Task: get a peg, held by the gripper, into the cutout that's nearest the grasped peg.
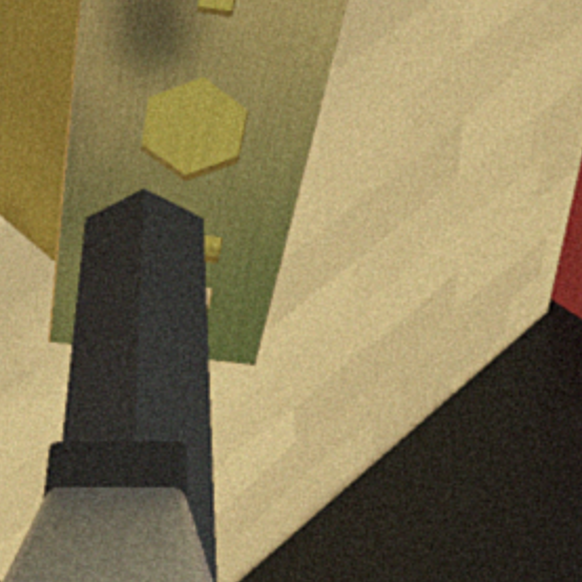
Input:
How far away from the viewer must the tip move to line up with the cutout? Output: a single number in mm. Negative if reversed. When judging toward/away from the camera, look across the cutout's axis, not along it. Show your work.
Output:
Tip at (144, 247), cutout at (194, 131)
Gap along the axis ≈ 41.9 mm
Pushed straight in, it lands at (148, 123)
Its miss has a component of 7.6 px toward the viewer
Scale that way ≈ 4.82 px/mm
Offset = 7.6 / 4.82 = 1.6 mm
=> 1.6

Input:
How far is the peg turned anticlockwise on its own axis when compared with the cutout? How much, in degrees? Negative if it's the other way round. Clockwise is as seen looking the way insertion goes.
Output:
8

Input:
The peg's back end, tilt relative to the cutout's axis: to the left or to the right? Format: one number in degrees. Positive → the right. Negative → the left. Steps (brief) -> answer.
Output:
Tip at (144, 247)
30 mm back along its center line: (141, 364)
If it were straight, that would be at (141, 364)
The difference has a component of 0.0 px to the right
At about 7.0 px/mm, that's 0.0 / 7.0 = 0.0 mm
Its back end leans asin(0.0 / 30) = 0° that way
=> 0

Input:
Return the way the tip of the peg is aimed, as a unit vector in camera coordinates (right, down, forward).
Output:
[0.00, -0.68, 0.73]

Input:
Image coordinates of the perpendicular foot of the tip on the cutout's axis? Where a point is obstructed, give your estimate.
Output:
(197, 255)
